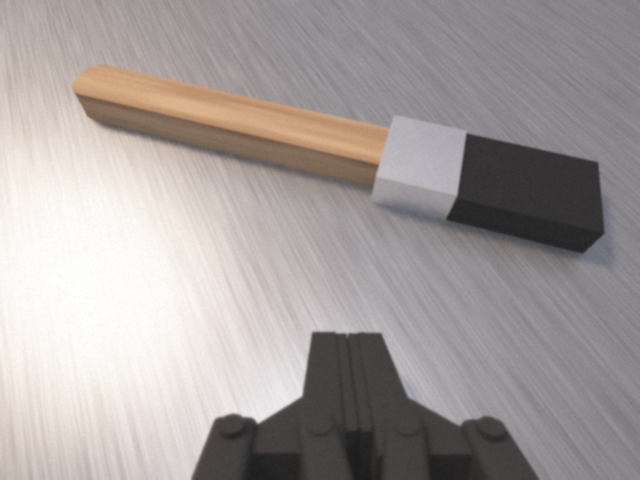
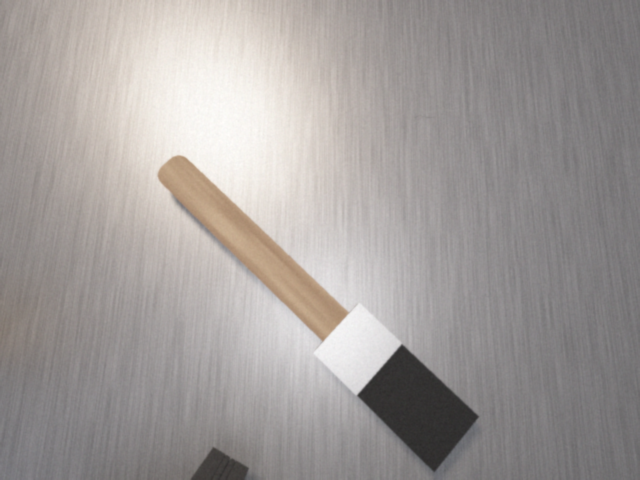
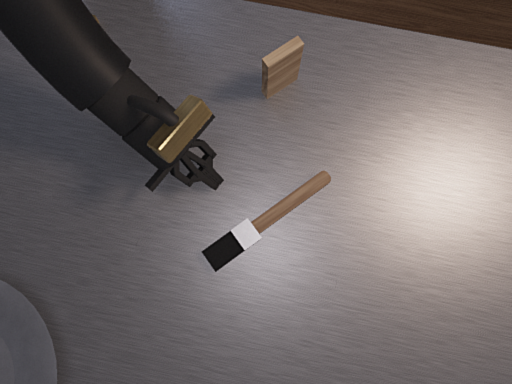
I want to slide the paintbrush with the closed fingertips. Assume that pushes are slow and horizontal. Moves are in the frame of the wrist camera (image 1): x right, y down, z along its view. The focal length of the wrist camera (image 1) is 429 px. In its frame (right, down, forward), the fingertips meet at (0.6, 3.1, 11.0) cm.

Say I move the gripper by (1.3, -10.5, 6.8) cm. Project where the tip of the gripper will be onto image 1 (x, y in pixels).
(365, 62)

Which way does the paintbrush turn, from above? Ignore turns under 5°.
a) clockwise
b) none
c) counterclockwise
c

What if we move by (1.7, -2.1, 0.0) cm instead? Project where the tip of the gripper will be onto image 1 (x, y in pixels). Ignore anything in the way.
(409, 279)

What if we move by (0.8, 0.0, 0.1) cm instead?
(375, 359)

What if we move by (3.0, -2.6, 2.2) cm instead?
(437, 257)

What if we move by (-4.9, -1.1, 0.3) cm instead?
(158, 317)
